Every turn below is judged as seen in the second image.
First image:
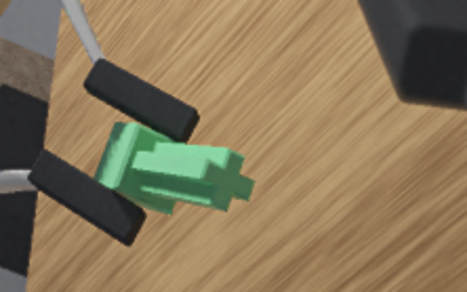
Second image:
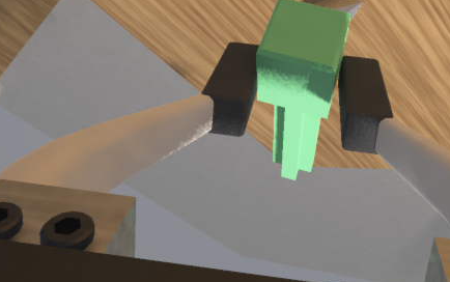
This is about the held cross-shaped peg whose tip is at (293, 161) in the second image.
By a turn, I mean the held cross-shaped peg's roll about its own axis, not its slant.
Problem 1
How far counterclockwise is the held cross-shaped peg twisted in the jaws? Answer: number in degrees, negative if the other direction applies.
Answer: -9.3
